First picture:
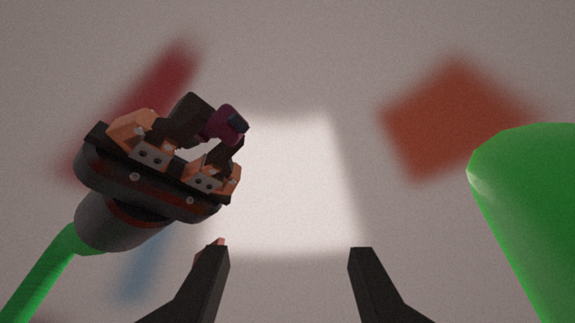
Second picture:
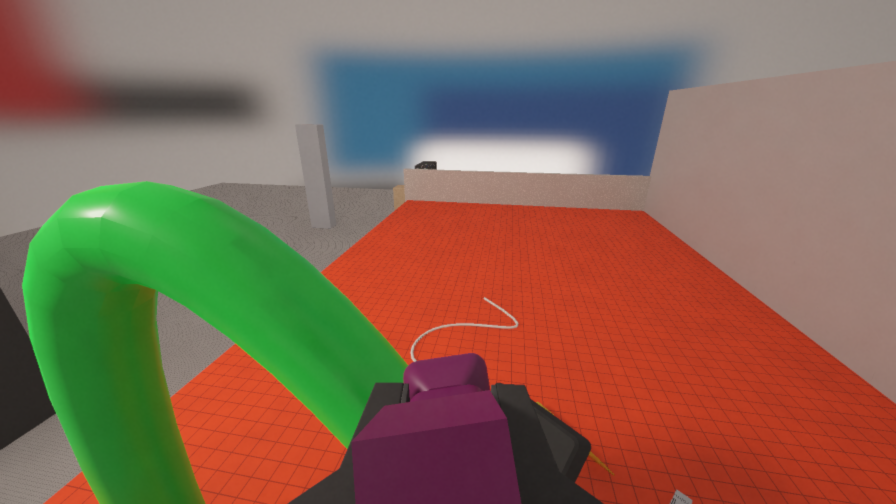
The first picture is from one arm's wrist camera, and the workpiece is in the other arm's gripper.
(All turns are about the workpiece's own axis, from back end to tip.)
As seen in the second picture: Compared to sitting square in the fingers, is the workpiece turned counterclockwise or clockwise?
counterclockwise
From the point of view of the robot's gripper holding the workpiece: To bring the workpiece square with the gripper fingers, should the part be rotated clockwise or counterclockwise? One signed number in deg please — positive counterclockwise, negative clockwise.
-8.8
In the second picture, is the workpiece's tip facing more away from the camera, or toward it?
away
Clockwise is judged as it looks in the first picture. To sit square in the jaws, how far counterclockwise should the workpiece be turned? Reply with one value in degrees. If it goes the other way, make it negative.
8.8
